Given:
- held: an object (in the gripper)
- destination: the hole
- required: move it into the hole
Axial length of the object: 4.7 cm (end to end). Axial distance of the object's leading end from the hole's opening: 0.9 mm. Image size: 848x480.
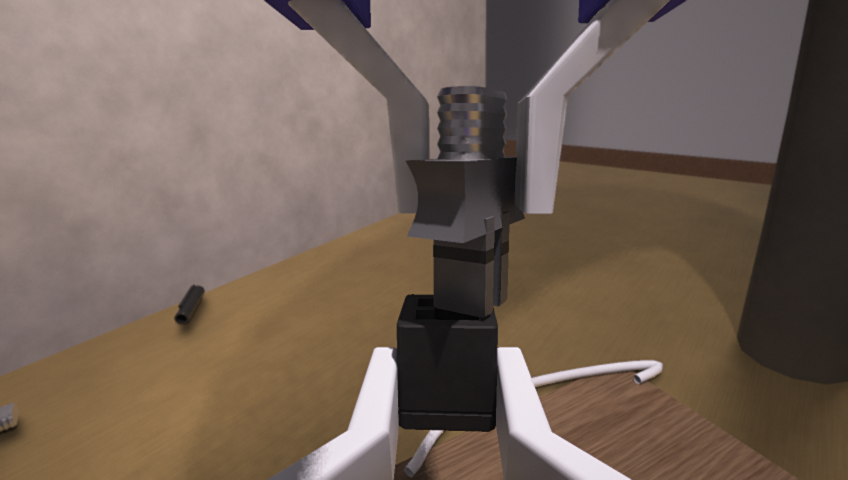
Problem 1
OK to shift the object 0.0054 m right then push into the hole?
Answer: Not yet. That move goes the wrong way. Turn the object 28° counterclockwise, as seen from its rear end. Shift the object 0.0054 m left. Then slide it straight in.
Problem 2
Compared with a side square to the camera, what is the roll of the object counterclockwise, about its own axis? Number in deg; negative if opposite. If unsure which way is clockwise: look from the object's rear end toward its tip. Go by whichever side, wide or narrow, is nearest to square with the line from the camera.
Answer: -26
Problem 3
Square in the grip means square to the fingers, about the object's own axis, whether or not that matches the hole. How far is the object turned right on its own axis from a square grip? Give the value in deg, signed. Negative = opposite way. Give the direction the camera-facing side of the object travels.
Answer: -28
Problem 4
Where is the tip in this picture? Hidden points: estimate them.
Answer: [471, 304]
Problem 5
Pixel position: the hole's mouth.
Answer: [447, 308]
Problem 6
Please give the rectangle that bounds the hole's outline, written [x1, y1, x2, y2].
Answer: [414, 298, 479, 320]
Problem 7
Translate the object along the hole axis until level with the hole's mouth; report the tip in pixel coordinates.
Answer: [471, 308]
